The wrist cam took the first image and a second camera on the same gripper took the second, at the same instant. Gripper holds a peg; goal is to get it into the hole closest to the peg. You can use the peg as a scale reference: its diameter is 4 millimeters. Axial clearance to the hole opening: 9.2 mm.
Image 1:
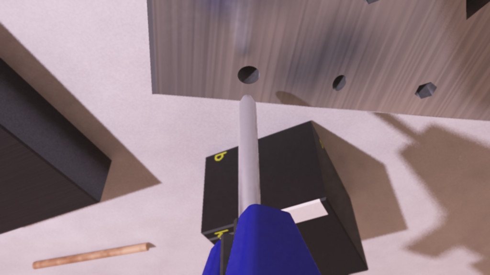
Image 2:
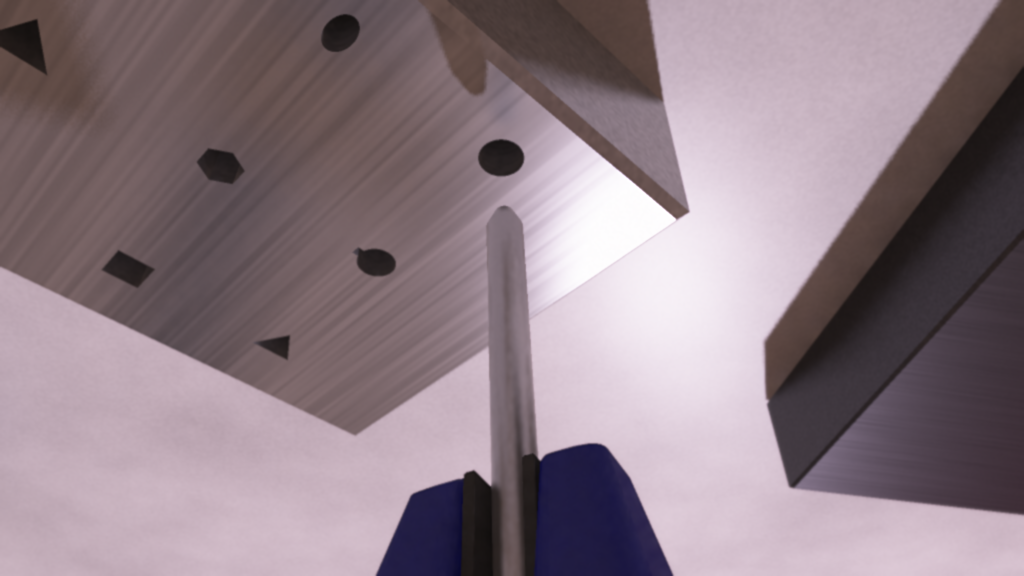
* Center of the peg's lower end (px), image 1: [247, 98]
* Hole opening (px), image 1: [248, 75]
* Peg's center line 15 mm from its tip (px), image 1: [248, 146]
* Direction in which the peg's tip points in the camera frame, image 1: [-0.01, -0.74, 0.68]
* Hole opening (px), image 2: [501, 158]
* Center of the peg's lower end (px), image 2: [504, 213]
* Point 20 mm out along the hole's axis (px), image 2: [500, 279]
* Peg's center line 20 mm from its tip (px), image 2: [510, 350]
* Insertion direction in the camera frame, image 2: [-0.01, -0.72, 0.69]
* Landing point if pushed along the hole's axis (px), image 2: [504, 162]
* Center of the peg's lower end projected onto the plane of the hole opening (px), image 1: [246, 74]

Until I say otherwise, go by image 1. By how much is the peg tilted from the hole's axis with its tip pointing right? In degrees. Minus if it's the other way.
1

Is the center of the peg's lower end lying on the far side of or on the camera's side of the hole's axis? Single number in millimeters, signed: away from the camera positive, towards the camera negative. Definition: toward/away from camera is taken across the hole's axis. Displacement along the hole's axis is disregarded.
0

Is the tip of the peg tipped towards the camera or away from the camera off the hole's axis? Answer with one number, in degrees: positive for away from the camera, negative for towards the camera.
-2

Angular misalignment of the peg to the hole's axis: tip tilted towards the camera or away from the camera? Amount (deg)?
2° towards

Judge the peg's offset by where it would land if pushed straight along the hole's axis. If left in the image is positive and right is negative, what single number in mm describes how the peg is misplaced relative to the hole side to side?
+1 mm

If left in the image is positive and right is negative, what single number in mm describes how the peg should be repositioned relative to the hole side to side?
-1 mm

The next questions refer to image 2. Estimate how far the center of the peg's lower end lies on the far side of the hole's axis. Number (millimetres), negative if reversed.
1

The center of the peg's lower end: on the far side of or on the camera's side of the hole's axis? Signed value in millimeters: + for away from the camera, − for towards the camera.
1
